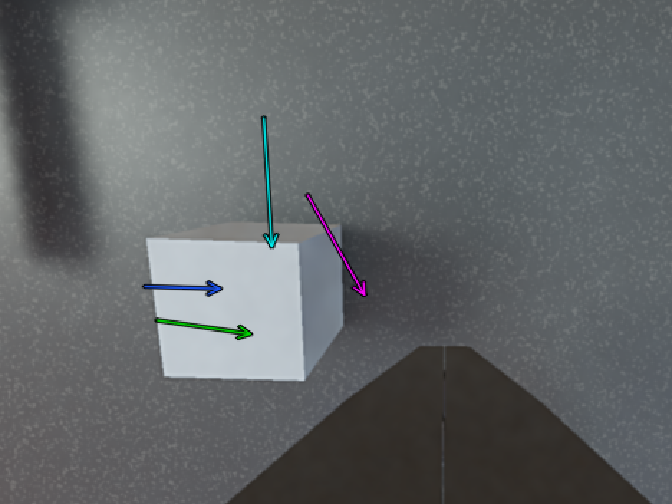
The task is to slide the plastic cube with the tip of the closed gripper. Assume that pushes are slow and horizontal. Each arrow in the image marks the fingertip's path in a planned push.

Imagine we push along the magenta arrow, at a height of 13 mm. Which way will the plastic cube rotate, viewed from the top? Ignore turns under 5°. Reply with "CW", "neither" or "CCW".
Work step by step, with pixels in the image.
The push goes from (307, 195) to (364, 294).
In the image, it goes mostly down.
The center of mass is at (264, 290). Projected to the push's height, it's at (278, 282).
The push's line passes right of the center of mass.
Pushing down, right of the center of mass, turns it clockwise.
Answer: CW
